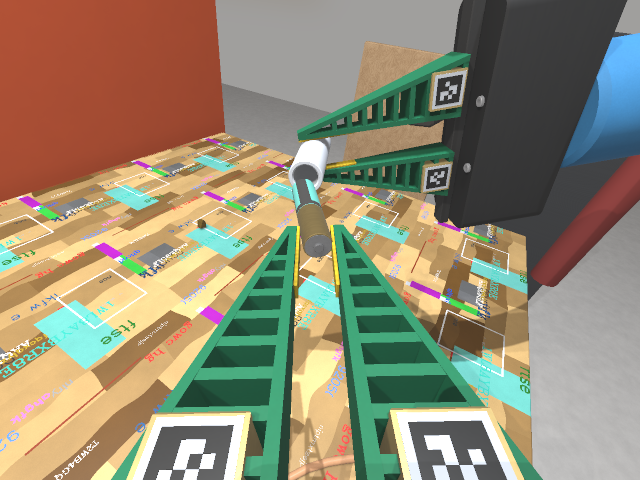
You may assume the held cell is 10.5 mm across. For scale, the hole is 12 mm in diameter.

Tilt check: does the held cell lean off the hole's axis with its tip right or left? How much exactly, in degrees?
left, 14 deg

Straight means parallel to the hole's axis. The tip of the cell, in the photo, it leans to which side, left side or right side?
left

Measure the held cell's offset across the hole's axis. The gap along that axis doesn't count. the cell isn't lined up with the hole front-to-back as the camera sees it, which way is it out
back, away from the camera

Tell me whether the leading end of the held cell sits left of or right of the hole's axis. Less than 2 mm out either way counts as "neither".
neither
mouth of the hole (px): [305, 177]
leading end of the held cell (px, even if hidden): [303, 189]
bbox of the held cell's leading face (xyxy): [292, 178, 314, 199]
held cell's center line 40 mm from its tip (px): [316, 239]
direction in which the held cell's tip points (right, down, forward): [-0.14, -0.61, 0.78]
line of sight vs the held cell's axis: 27 deg
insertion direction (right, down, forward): [0.12, -0.61, 0.78]
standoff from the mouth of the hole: 9.3 mm
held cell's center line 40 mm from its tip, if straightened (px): [286, 239]
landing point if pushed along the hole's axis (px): [306, 180]
